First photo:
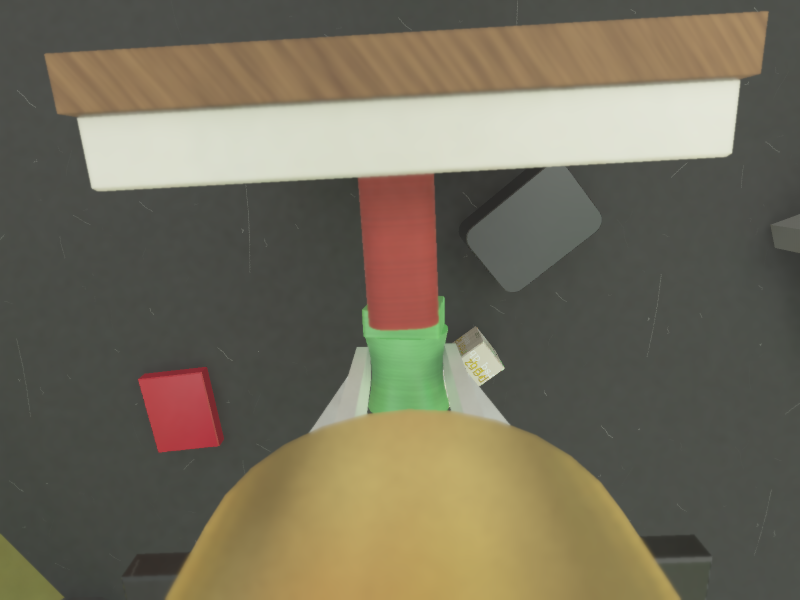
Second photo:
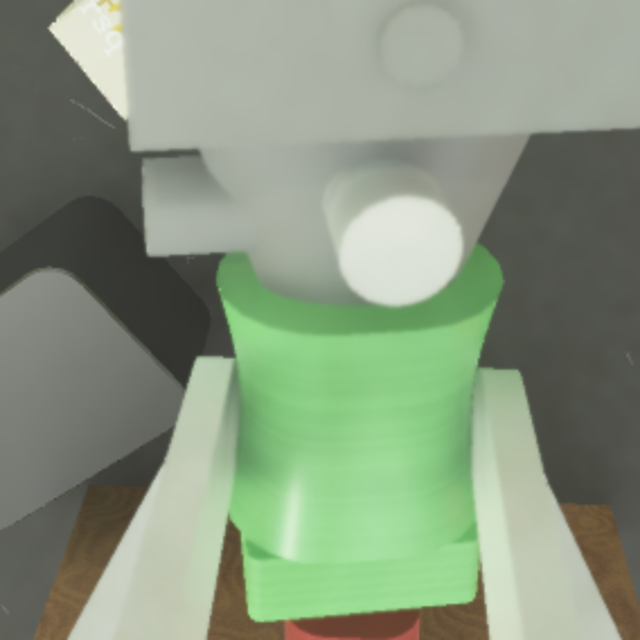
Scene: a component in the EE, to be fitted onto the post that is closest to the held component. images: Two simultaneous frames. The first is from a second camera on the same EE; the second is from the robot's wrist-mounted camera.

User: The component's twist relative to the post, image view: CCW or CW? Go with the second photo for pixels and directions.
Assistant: CCW
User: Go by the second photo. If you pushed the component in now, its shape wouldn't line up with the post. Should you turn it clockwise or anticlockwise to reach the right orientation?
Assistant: Turn it clockwise.
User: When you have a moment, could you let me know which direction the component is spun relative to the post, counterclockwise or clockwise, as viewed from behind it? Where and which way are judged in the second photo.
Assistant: Counterclockwise
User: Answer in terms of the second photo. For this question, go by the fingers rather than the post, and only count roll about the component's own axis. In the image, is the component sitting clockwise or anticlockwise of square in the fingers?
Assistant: anticlockwise
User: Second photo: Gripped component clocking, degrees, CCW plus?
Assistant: +11°
